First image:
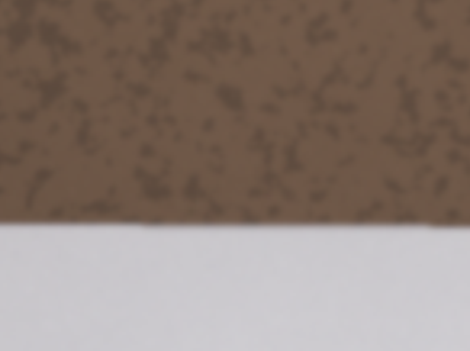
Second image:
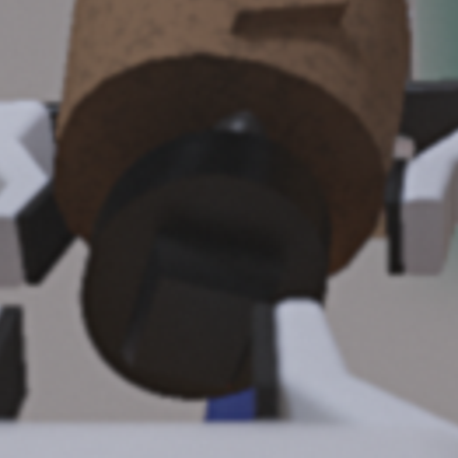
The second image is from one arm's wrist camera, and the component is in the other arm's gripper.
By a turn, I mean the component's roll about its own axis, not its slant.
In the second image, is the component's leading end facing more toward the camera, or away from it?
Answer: toward
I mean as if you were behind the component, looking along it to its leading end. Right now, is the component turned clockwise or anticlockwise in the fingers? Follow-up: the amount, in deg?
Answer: anticlockwise, 23°
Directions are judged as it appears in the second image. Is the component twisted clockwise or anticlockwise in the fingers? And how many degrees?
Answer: clockwise, 23°
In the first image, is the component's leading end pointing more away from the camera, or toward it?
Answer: away
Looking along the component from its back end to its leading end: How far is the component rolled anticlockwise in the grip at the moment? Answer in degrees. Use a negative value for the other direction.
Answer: 23
